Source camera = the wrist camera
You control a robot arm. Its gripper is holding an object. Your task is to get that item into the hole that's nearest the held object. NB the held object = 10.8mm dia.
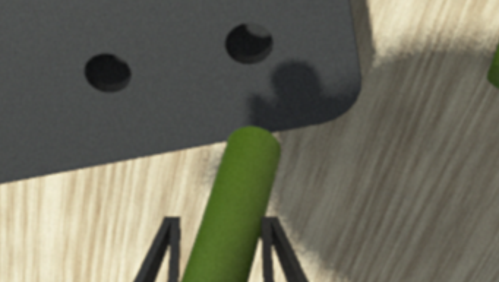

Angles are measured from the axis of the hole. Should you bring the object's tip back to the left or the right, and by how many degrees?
The left, 12.1°
